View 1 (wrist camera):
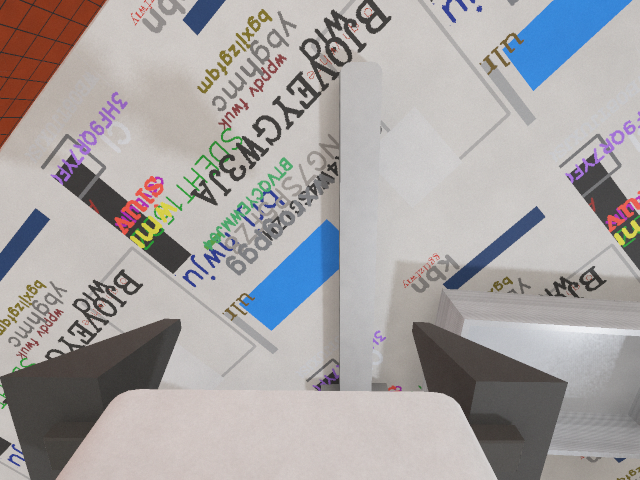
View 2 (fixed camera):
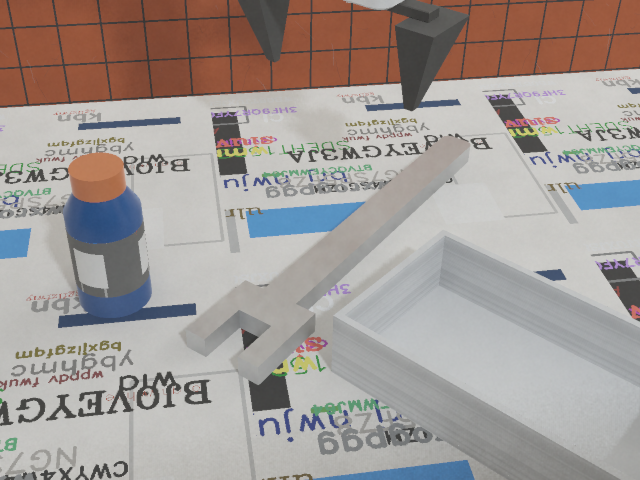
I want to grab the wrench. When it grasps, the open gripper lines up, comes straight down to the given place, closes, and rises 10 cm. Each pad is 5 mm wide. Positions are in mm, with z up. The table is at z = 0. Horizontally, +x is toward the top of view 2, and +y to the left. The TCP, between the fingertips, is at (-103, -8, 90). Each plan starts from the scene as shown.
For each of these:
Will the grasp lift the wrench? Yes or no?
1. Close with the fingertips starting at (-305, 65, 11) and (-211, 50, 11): No
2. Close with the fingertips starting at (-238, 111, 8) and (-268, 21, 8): No
